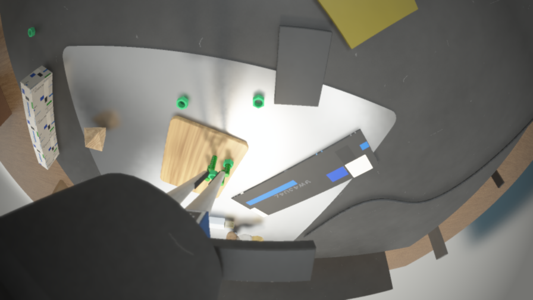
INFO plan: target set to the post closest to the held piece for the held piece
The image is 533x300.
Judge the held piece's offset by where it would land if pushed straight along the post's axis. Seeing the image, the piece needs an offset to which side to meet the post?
The left
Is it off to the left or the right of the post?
right
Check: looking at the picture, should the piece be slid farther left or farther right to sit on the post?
Farther left
